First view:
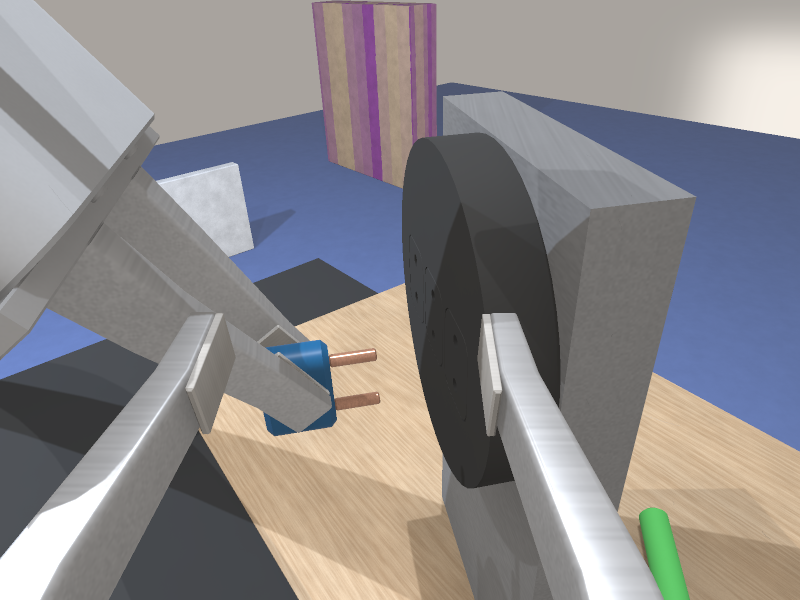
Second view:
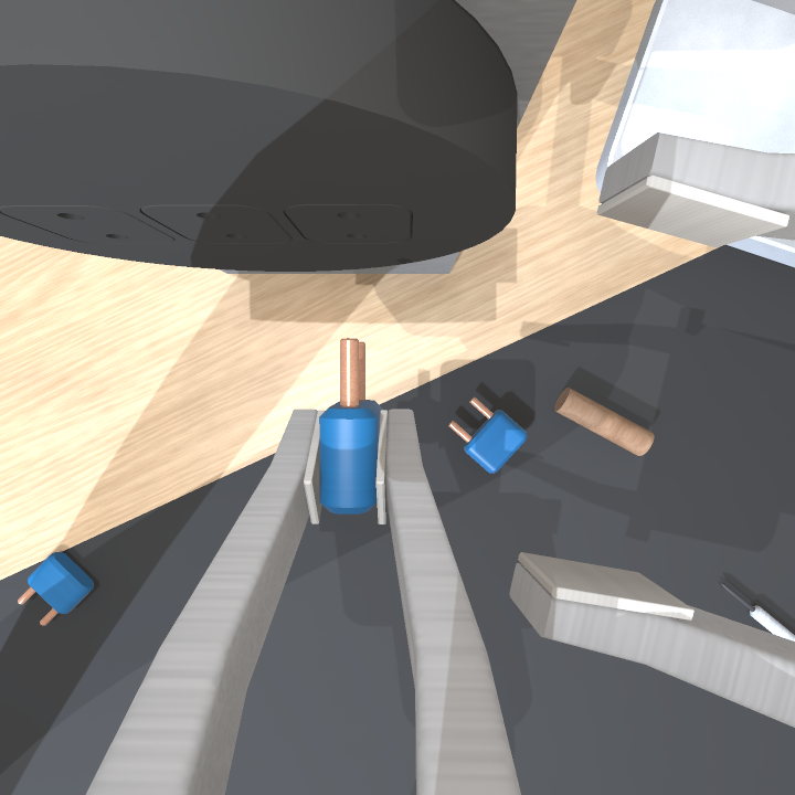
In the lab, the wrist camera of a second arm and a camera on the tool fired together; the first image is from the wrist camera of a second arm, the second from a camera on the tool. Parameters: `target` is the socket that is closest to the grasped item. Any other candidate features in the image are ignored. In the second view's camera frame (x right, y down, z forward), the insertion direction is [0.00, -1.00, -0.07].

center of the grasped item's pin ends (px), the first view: [377, 376]
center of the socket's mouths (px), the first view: [455, 364]
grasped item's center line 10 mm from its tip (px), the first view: [349, 380]
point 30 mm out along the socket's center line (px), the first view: [370, 377]
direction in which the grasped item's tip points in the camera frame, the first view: [0.98, -0.13, 0.14]
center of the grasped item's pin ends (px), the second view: [353, 340]
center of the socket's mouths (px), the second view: [353, 226]
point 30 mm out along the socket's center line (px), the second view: [353, 350]
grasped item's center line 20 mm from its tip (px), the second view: [353, 420]
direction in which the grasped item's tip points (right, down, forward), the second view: [0.00, -1.00, -0.07]
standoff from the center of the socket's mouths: 27.5 mm
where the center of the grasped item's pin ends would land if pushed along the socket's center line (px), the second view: [353, 226]
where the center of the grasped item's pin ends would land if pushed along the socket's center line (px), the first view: [455, 364]
